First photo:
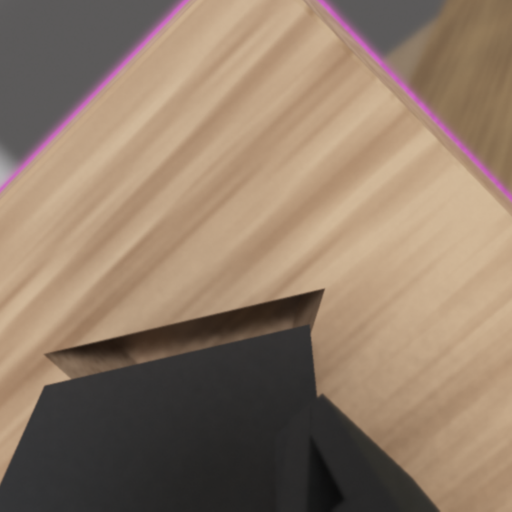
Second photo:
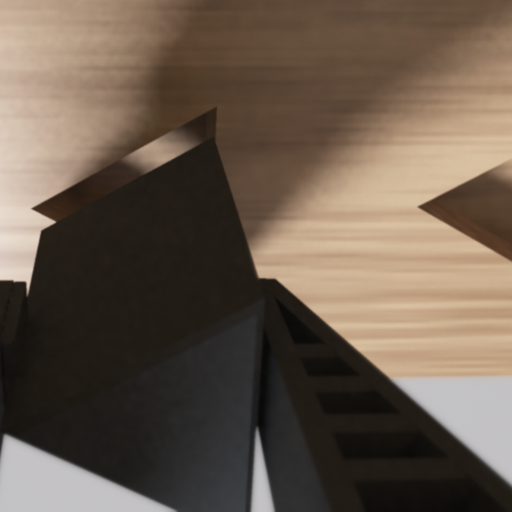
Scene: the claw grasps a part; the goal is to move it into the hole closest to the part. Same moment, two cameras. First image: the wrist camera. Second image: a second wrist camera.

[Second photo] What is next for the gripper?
It's lined up and straight, so slide it straight in.
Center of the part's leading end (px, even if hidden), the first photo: (197, 420)
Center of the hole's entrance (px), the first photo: (204, 395)
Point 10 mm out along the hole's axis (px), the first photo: (199, 433)
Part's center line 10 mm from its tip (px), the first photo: (191, 462)
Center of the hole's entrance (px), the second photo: (152, 208)
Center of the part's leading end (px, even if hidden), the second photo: (154, 227)
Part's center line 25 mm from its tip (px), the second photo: (159, 291)
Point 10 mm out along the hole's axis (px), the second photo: (154, 229)
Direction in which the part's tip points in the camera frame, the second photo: [-0.04, -0.37, 0.93]
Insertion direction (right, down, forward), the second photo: [-0.04, -0.37, 0.93]
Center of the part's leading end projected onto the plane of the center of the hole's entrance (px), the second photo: (152, 211)
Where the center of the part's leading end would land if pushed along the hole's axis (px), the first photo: (200, 392)
